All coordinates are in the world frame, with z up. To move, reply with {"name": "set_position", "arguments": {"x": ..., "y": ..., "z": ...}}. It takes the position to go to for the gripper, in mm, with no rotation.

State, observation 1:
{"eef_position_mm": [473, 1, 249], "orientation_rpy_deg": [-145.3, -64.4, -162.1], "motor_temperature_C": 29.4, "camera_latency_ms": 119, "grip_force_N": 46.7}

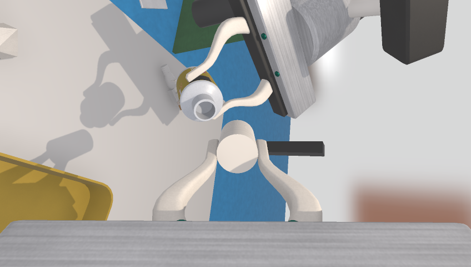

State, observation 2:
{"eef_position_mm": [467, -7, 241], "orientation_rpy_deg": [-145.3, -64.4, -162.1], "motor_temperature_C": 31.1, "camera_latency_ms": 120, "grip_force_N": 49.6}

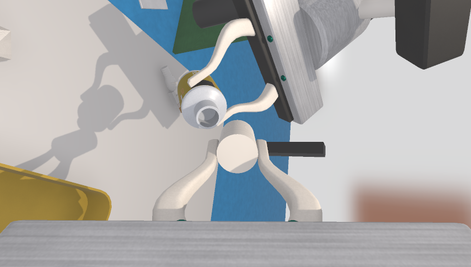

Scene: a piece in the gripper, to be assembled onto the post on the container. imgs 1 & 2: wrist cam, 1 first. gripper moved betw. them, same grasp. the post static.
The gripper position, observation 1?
[473, 1, 249]

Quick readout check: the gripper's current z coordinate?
241
